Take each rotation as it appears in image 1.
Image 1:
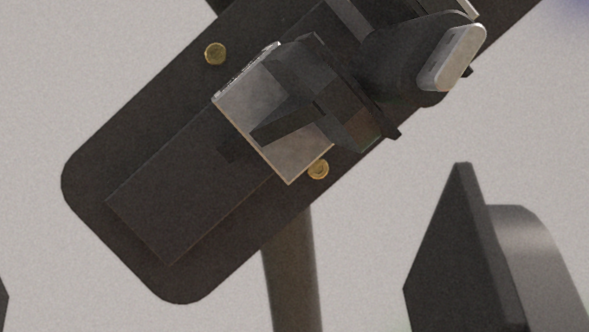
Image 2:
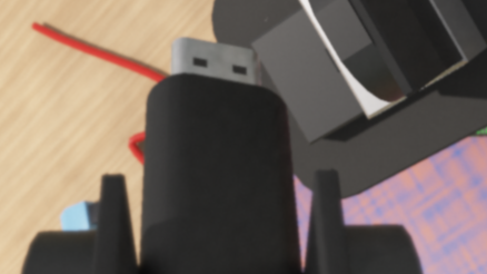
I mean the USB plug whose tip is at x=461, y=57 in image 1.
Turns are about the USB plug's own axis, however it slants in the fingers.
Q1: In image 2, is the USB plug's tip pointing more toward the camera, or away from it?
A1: away

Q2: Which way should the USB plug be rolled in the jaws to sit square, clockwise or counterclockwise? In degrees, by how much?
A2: clockwise, 16°
